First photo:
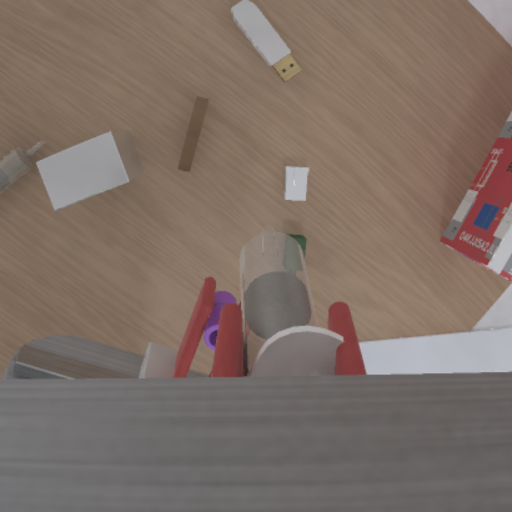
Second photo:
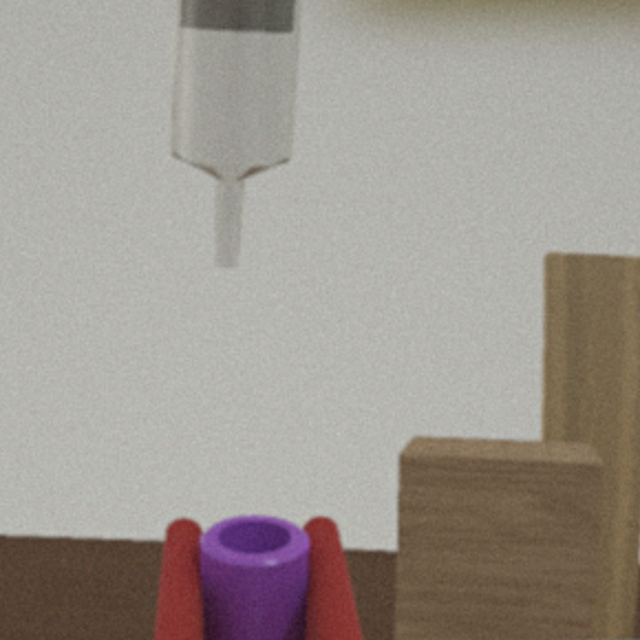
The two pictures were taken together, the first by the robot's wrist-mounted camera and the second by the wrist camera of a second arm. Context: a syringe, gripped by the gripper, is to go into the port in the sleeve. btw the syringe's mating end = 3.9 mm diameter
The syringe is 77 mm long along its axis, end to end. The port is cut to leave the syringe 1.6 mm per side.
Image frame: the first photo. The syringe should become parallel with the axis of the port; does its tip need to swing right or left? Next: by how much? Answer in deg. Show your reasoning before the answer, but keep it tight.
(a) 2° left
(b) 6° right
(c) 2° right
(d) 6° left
Tip at (267, 230)
50 mm back along its center line: (283, 354)
If it were straight, that would be at (275, 337)
The difference has a component of 8.9 px right
At about 5.27 px/mm, that's 8.9 / 5.27 = 1.7 mm
Its back end leans asin(1.7 / 50) = 2° that way, so its tip points left
Answer: c

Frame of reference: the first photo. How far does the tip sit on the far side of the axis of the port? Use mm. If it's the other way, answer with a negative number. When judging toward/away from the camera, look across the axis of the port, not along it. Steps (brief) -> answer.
The first photo: tip at (267, 230), port at (219, 338)
The second photo: tip at (226, 265), port at (254, 536)
Let g be the gap along the axis, d the offset away from the first photo's camera, and s the offset to the right in the first photo
s ≈ 13.2 mm
In the first photo it looks -28.9 mm out along the axis: 0.56 g + 0.83 d - 0.05 s = -28.9
In the second photo it looks 35.7 mm out along the axis: 0.89 g - 0.43 d + 0.16 s = 35.7
Solving: g = 16.1 mm, d = -44.9 mm
Answer: -44.9

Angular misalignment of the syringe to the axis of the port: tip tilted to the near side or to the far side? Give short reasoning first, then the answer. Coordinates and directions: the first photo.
If it were straight, the syringe would be seen about 24° from end-on
It's seen about 28° from end-on
Its back end leans 28 - 24 = 4° to the far side, so its tip points to the near side
Answer: near side
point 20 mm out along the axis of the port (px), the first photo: (217, 376)
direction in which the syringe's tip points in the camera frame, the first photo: [-0.05, -0.65, 0.76]
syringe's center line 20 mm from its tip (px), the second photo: (232, 115)
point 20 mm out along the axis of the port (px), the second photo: (253, 334)
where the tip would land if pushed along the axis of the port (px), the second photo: (228, 380)
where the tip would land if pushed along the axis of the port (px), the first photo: (266, 208)

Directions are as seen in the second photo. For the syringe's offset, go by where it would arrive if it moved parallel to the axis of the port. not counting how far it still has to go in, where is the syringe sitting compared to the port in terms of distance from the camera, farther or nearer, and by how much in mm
farther, 46.9 mm

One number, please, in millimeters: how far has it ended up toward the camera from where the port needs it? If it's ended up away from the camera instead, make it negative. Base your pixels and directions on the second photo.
-46.9 mm
